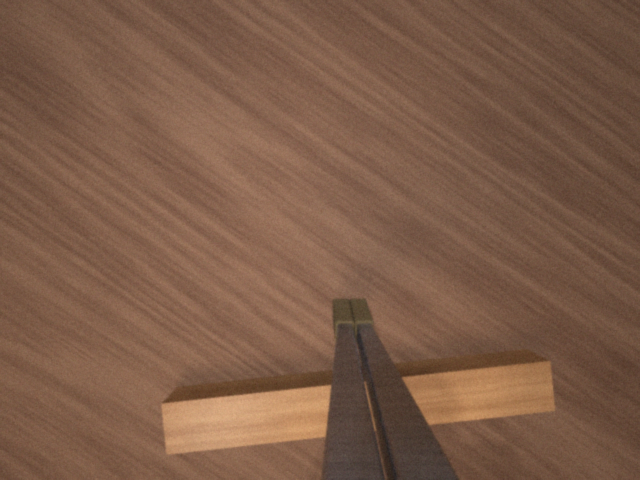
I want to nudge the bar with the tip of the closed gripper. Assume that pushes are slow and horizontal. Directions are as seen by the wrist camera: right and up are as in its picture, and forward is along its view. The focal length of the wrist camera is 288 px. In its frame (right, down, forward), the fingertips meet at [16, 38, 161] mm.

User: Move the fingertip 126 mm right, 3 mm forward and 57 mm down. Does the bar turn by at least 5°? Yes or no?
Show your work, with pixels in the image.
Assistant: The push goes from [348, 308] to [570, 407].
In the image, it goes mostly right.
The center of mass is at [358, 398]. Projected to the push's height, it's at [359, 402].
The push's line passes above the center of mass.
Pushing right, above the center of mass, turns it clockwise.
Answer: Yes
